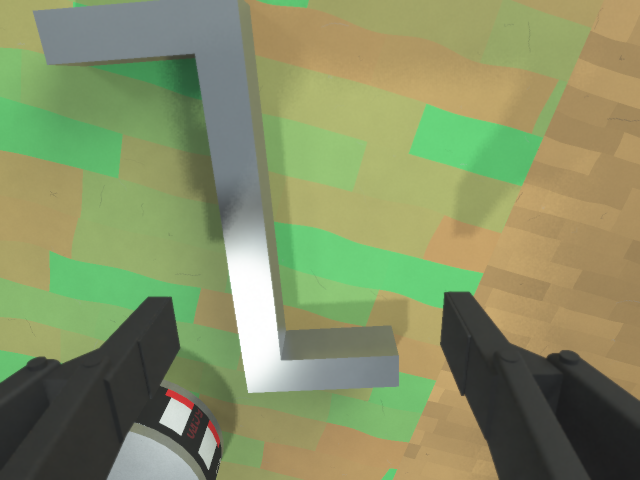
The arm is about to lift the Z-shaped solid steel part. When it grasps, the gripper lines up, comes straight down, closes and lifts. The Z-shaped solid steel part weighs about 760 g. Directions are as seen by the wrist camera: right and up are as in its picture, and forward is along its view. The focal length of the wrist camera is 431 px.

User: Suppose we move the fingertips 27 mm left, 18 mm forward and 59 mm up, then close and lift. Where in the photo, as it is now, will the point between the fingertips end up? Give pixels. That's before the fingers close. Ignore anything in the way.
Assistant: [241, 165]

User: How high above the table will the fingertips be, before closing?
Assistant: 5 mm

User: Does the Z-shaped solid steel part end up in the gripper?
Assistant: Yes

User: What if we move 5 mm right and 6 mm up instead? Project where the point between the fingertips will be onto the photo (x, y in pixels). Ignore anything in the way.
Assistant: [321, 304]

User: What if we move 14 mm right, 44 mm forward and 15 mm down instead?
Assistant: [340, 334]
